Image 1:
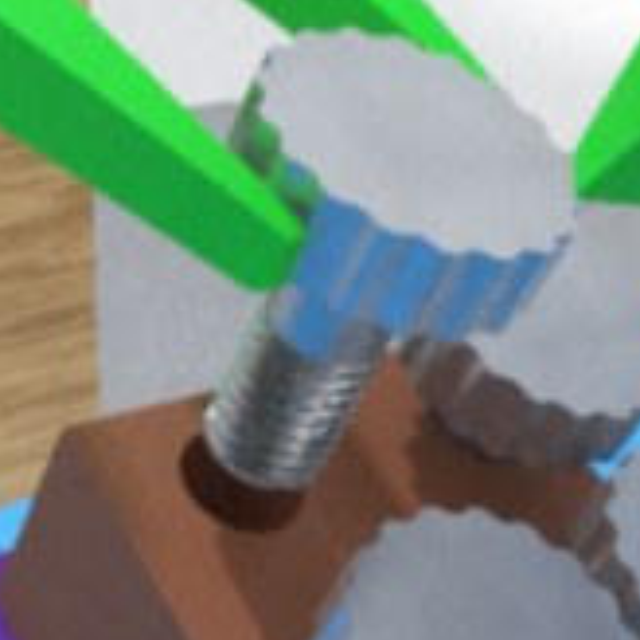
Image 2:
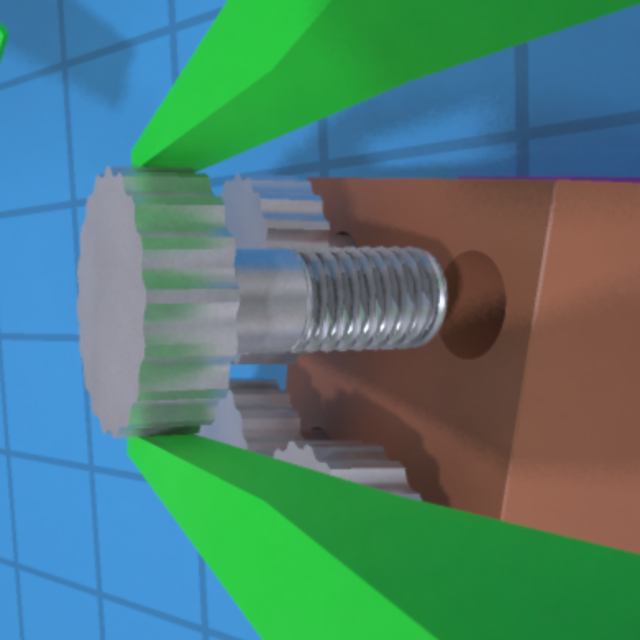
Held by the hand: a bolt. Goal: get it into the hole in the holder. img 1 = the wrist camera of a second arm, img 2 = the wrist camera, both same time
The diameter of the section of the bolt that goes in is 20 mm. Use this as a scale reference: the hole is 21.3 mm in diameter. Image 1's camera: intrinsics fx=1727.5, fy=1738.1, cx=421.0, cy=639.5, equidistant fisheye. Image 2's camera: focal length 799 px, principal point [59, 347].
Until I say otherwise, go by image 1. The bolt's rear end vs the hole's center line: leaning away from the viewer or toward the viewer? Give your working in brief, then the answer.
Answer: Tip at [262, 444]
50 mm back along its center line: [387, 203]
If it were straight, that would be at [392, 219]
The difference has a component of 11.8 px away from the viewer
At about 4.33 px/mm, that's 11.8 / 4.33 = 2.7 mm
Its rear end leans asin(2.7 / 50) = 3° that way, so its tip points toward the viewer
So: away
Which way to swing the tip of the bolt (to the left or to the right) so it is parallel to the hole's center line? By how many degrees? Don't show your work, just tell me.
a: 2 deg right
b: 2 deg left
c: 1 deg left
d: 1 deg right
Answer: b
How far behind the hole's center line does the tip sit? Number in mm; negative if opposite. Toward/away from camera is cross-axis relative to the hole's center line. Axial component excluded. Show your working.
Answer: Image 1: tip at [262, 444], hole at [242, 478]
Image 2: tip at [416, 297], hole at [468, 305]
Let g be the gap along the axis, d the offset away from image 1's camera, and s the offset to the right in image 1
s ≈ 0.1 mm
In image 1 it looks 6.1 mm out along the axis: 0.69 g + 0.72 d = 6.1
In image 2 it looks 9.0 mm out along the axis: 0.82 g - 0.27 d + 0.51 s = 9.0
Solving: g = 10.4 mm, d = -1.5 mm
So: -1.5
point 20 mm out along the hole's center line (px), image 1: [287, 399]
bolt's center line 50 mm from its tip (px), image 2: [170, 302]
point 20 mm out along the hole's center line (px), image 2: [372, 303]
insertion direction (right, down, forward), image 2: [0.99, 0.01, 0.14]
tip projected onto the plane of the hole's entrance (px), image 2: [465, 298]
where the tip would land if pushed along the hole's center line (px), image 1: [239, 485]
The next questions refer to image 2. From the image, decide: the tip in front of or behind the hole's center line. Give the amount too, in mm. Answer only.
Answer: behind, 0.8 mm
